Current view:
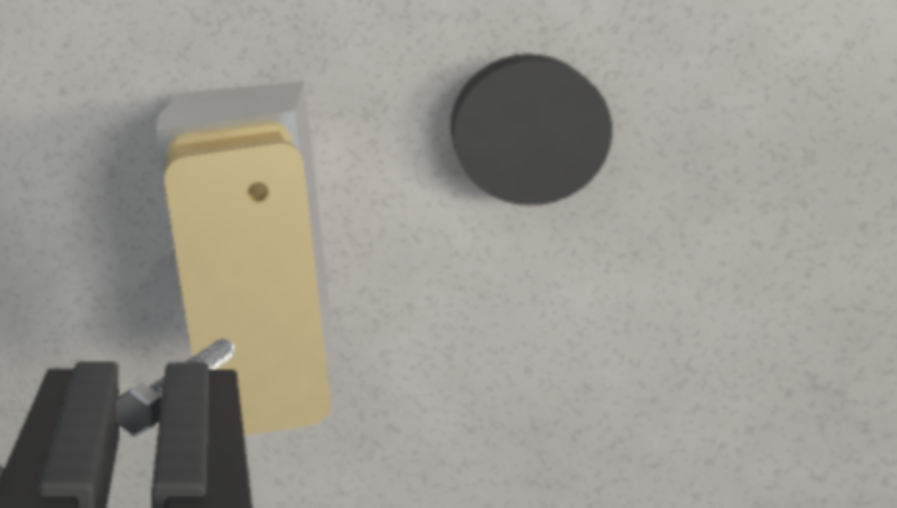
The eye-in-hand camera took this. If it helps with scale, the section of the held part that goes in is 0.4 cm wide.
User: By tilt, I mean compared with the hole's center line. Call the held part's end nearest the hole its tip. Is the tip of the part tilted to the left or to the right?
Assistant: The tip is tilted to the right.

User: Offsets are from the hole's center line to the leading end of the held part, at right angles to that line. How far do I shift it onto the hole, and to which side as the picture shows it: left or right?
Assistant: 12.9 mm to the right

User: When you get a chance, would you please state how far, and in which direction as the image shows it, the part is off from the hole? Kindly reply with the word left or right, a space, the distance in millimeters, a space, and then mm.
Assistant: left 12.9 mm

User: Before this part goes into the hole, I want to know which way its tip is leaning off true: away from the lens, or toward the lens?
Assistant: Away from the lens

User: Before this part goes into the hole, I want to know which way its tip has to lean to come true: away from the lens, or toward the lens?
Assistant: Toward the lens

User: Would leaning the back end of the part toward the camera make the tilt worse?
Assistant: Yes

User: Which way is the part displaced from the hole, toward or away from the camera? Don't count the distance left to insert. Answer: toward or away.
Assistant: away
